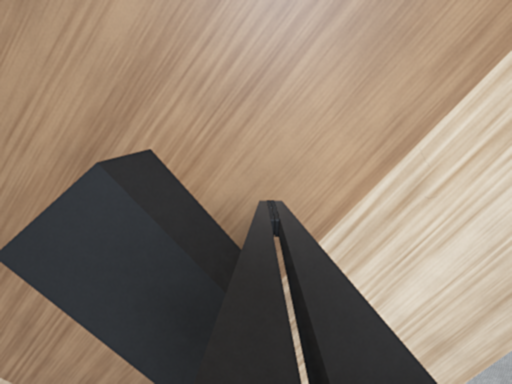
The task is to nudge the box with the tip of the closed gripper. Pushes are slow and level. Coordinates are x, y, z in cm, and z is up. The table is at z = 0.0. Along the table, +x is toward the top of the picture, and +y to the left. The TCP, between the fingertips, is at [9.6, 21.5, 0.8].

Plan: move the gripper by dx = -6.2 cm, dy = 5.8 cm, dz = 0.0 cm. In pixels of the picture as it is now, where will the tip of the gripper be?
[182, 292]

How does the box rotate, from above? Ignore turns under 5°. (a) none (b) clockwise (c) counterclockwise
b
